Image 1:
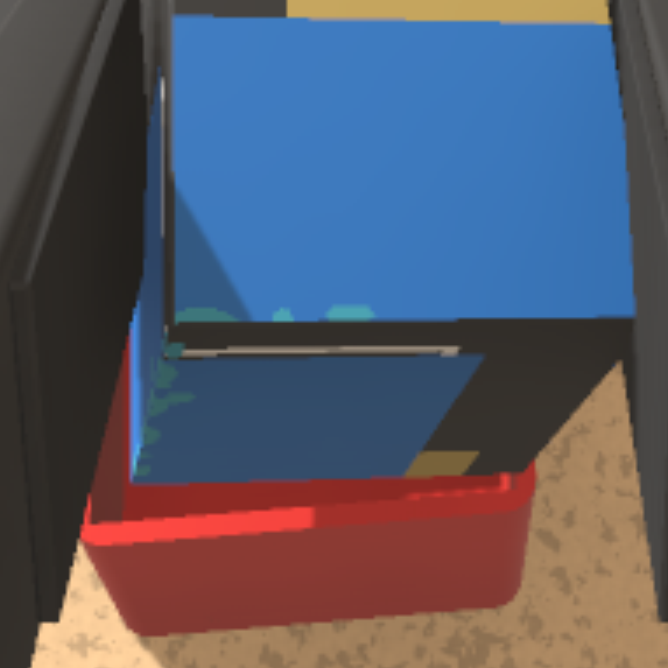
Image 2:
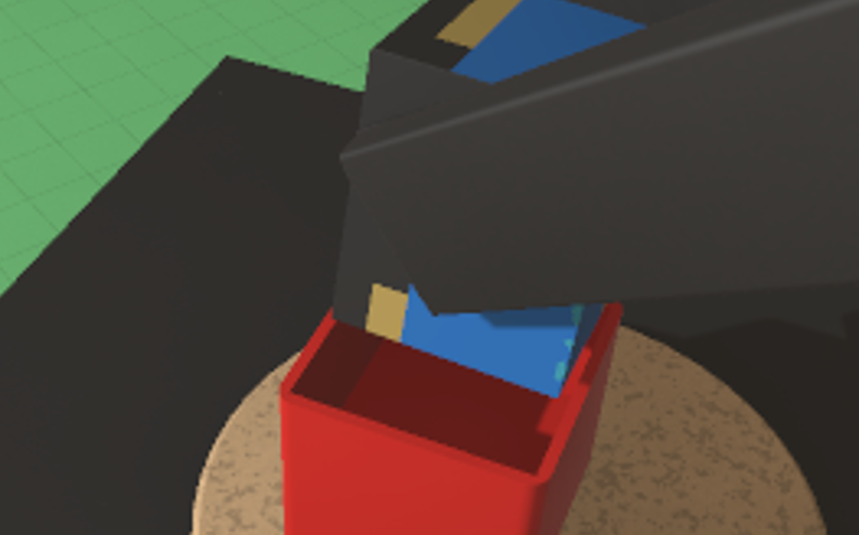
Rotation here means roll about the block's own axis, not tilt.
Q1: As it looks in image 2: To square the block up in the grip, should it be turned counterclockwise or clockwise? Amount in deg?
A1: 4° clockwise

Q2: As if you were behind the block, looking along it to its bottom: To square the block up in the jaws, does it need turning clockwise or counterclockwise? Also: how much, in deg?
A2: 4° clockwise
